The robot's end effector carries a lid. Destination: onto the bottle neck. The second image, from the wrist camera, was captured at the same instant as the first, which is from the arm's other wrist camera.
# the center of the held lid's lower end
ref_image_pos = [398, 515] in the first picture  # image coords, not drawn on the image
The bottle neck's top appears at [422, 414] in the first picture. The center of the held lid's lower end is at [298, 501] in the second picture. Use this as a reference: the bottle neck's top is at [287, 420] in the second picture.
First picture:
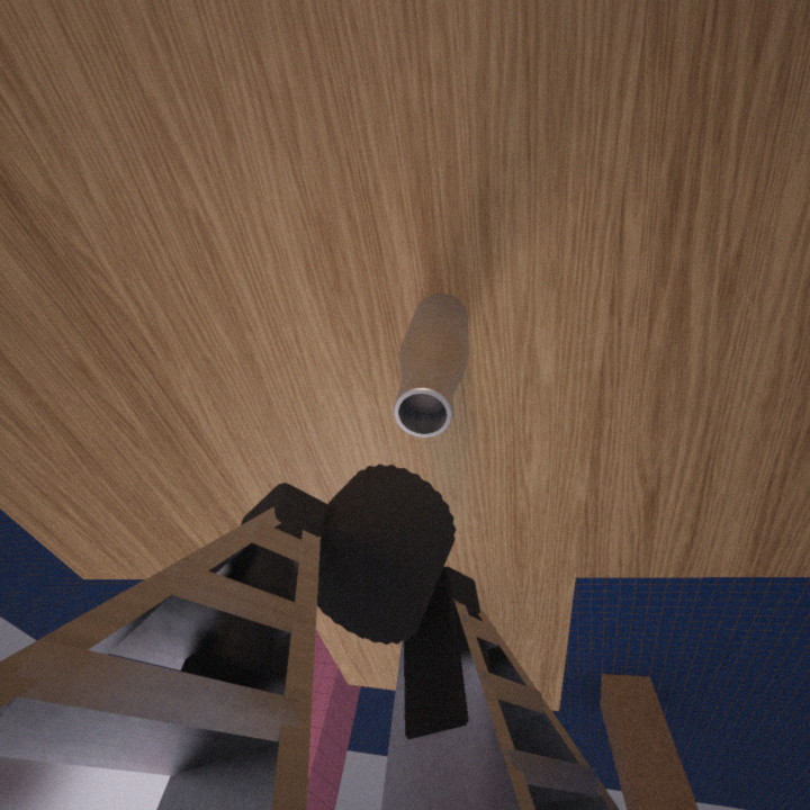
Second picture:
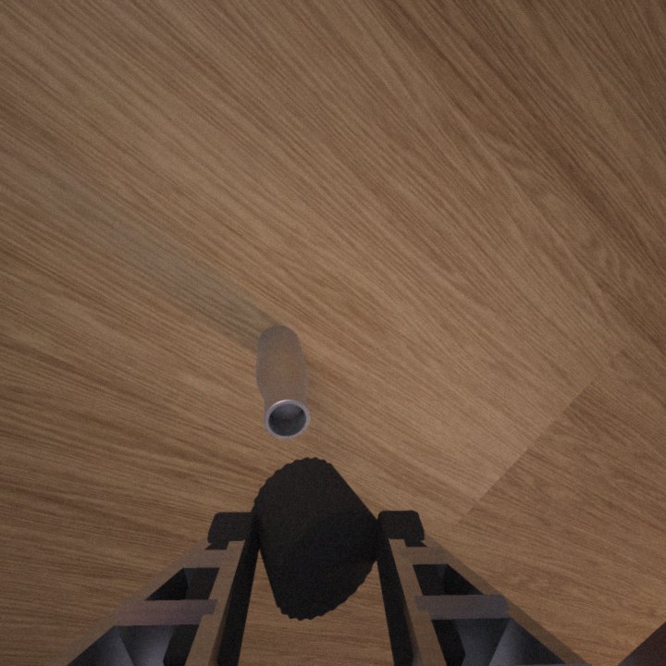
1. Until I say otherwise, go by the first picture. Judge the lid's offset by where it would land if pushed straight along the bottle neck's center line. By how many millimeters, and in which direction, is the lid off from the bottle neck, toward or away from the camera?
1 mm away from the camera
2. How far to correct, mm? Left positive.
-1 mm
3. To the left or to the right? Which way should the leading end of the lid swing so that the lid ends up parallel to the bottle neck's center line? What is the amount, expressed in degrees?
left, 17 degrees
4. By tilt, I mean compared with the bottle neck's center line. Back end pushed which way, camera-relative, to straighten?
Away from the camera.
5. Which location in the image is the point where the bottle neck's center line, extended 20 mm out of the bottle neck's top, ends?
[413, 459]
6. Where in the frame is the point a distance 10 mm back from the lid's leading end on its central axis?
[374, 550]
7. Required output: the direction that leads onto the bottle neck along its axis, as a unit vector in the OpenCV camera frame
[0.17, -0.54, 0.83]
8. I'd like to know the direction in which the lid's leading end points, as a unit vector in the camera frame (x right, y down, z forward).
[0.43, -0.39, 0.82]
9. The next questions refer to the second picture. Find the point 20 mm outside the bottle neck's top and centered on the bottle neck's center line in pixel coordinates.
[291, 458]
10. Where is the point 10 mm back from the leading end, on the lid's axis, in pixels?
[315, 531]
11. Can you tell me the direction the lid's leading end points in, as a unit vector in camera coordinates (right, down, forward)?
[-0.46, -0.19, 0.87]
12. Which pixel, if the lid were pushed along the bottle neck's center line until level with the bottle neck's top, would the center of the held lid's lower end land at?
[288, 417]
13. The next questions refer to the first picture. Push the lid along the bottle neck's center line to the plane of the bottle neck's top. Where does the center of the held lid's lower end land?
[418, 415]
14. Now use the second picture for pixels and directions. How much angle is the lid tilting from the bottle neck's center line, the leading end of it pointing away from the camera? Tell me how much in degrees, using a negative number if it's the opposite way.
5
